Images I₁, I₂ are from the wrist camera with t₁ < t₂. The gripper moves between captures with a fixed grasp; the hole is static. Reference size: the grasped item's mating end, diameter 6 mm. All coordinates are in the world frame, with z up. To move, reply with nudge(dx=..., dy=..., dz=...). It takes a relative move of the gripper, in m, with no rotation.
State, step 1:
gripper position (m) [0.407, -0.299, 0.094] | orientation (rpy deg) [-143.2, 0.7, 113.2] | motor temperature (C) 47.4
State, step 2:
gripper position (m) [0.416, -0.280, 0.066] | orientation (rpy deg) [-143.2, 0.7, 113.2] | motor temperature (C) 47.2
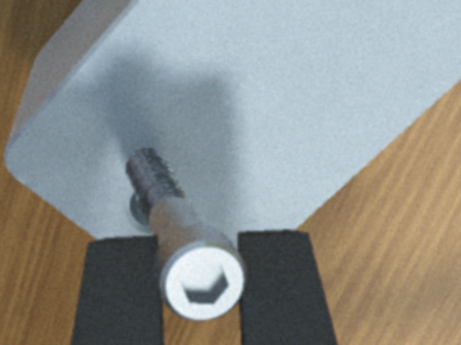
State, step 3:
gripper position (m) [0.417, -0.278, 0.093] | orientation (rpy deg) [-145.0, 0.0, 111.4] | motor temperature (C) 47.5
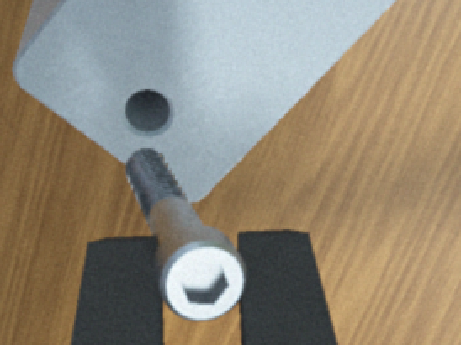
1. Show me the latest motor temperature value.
47.5 C
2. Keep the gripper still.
nudge(dx=0.000, dy=0.000, dz=0.000)
